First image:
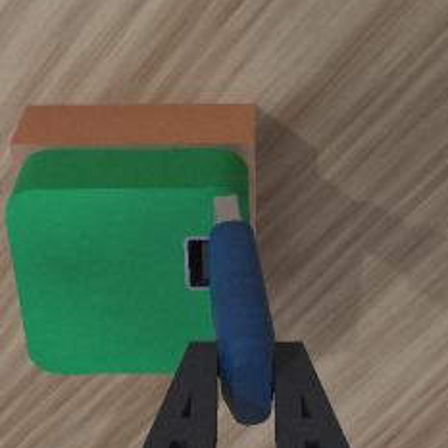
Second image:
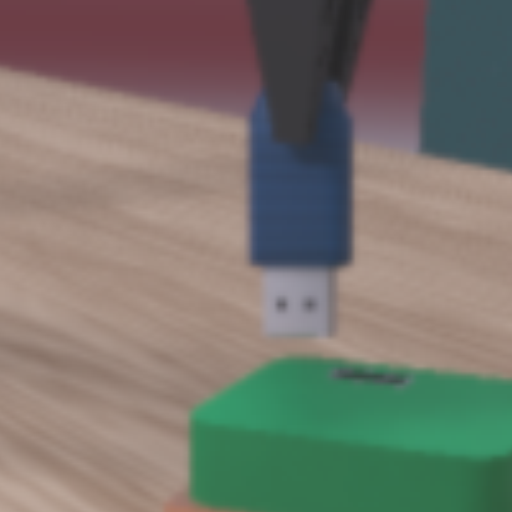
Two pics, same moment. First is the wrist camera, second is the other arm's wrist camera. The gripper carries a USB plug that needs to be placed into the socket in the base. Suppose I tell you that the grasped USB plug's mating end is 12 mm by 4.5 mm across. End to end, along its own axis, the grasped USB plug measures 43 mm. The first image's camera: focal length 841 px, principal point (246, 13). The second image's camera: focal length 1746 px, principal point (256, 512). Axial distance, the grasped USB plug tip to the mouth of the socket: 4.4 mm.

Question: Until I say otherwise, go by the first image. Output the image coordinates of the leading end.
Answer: (225, 221)

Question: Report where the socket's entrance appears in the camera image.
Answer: (201, 263)

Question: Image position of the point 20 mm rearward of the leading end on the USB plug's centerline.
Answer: (236, 290)

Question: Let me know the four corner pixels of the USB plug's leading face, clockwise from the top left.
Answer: (213, 196), (236, 194), (237, 246), (214, 248)

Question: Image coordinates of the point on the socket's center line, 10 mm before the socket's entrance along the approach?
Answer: (198, 299)

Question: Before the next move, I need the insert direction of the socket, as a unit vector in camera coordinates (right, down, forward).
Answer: [0.00, -0.44, 0.90]

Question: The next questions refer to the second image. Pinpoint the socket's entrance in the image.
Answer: (370, 377)

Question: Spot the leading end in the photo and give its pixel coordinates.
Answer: (300, 336)

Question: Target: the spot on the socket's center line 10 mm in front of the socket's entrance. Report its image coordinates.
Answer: (373, 319)

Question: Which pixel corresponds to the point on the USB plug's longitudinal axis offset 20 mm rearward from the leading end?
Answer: (299, 219)

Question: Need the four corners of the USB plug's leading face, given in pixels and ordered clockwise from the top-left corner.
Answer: (263, 336), (272, 334), (337, 336), (328, 338)

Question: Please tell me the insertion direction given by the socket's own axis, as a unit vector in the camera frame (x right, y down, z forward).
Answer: [-0.03, 0.95, 0.32]

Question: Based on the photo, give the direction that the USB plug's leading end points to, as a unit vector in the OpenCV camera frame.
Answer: [0.01, 0.98, 0.19]

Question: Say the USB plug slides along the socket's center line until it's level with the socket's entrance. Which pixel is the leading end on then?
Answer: (299, 361)

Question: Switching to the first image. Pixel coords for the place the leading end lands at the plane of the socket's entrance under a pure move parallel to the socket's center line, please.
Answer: (226, 206)

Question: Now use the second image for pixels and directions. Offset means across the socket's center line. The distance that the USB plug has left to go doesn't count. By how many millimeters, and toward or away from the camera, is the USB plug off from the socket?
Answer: 10 mm away from the camera.

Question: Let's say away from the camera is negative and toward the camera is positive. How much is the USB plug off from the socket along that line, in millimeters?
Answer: -10 mm

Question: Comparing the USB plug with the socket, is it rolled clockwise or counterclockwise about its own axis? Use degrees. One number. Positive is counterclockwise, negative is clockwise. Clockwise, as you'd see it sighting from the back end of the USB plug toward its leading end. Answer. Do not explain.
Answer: -1

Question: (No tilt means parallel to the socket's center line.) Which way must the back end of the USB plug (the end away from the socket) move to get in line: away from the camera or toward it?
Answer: Toward it
